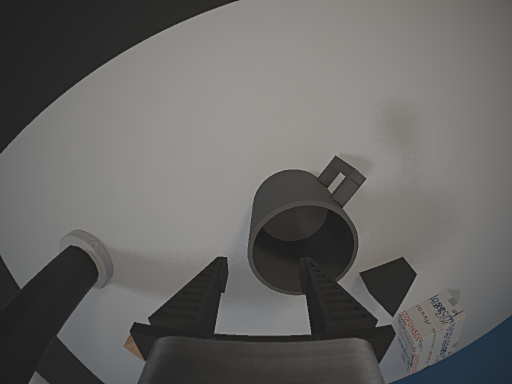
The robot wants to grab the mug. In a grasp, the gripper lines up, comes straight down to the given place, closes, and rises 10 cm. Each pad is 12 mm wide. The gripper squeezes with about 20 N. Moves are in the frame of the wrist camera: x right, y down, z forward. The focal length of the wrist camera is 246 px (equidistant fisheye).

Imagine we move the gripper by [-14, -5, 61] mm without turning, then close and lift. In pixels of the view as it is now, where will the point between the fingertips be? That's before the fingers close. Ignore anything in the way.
[243, 237]

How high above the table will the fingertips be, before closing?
64 mm

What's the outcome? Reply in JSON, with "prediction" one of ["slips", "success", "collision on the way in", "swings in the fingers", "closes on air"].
{"prediction": "success"}

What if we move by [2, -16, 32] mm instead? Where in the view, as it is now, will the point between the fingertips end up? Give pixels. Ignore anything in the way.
[264, 228]

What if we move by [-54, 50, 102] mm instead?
[205, 282]

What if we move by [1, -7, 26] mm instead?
[264, 243]

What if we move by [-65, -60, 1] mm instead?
[149, 156]
